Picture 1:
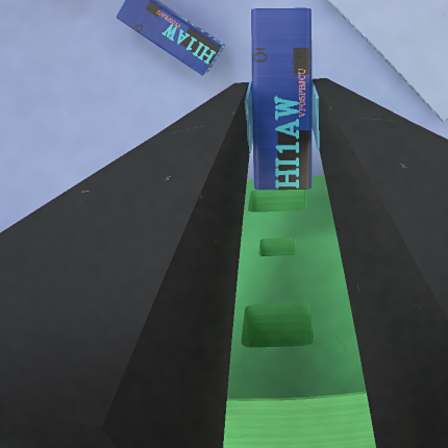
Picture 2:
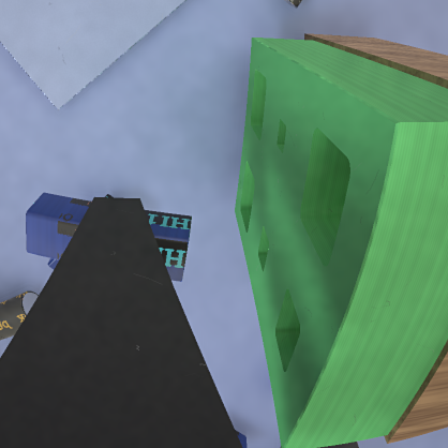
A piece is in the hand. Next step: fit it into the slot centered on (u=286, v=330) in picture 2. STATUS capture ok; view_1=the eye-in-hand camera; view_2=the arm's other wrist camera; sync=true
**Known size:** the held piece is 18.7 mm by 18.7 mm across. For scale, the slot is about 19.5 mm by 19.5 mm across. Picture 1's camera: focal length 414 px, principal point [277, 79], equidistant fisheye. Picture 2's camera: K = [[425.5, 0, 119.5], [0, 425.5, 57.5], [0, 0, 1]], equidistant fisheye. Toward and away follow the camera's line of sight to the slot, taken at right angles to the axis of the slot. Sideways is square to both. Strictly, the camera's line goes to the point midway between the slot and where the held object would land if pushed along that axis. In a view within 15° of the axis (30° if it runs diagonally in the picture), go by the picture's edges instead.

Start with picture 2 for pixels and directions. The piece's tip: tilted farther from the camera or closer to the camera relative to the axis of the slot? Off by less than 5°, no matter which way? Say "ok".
ok
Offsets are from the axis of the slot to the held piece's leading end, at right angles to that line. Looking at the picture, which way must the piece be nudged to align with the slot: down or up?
Down
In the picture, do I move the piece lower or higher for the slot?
Move it lower in the picture.
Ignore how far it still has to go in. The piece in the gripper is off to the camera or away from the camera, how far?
Away from the camera, 28.5 mm.
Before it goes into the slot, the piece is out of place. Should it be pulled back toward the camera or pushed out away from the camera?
Pulled back
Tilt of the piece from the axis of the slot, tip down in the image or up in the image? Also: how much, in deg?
down, 5°
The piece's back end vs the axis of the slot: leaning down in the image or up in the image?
up
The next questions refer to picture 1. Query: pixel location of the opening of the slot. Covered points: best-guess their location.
[277, 324]
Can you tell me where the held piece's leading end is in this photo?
[282, 181]
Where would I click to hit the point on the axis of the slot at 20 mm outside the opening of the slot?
[273, 267]
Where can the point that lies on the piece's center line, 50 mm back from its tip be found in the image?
[281, 32]
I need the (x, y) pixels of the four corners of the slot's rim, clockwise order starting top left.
[245, 304], [309, 302], [314, 344], [240, 347]
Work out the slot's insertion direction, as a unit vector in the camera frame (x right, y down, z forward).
[0.05, 0.99, 0.13]
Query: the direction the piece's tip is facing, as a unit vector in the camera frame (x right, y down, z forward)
[0.01, 1.00, 0.05]
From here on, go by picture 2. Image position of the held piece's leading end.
[187, 248]
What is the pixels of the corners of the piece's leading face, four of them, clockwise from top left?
[192, 213], [189, 240], [181, 284], [185, 255]
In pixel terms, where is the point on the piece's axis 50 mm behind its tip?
[52, 225]
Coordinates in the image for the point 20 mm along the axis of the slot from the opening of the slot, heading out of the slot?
[218, 331]
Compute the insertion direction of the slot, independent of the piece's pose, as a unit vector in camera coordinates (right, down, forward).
[0.99, 0.04, -0.13]
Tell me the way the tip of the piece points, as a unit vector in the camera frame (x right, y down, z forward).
[0.98, 0.10, -0.20]
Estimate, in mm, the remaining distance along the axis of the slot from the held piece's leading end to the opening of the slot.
29.2 mm
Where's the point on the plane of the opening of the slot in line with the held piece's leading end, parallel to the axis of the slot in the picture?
[267, 250]
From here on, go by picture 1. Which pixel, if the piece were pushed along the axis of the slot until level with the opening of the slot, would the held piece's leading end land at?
[286, 254]
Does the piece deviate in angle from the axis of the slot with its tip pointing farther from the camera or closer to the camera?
closer
